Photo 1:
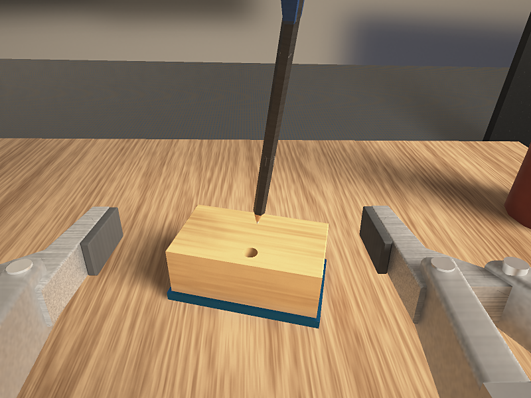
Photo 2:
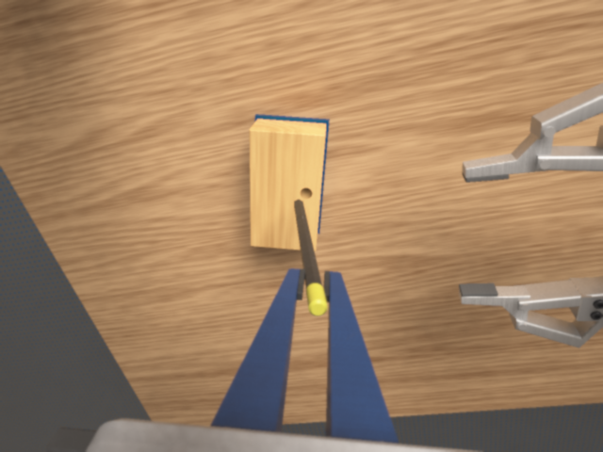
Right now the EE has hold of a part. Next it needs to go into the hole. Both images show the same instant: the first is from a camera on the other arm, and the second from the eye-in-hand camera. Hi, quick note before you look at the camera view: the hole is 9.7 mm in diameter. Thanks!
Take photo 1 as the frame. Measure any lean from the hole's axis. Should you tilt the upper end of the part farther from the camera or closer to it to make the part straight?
farther
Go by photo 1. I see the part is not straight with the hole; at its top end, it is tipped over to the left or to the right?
It is tipped to the right.
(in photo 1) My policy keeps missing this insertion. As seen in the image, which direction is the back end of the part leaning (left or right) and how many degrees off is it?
Right, 6 degrees
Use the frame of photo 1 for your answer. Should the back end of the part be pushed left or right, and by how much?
Left, 6°
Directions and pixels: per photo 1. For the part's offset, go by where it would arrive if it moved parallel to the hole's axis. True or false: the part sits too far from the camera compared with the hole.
True
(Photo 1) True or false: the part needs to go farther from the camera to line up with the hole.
False
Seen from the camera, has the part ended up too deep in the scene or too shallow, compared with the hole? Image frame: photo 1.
Too deep
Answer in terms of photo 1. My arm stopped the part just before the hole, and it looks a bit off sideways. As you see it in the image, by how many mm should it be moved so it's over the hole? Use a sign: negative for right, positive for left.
+4.2 mm
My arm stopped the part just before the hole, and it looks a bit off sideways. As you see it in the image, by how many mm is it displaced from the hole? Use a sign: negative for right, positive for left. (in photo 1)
-4.2 mm
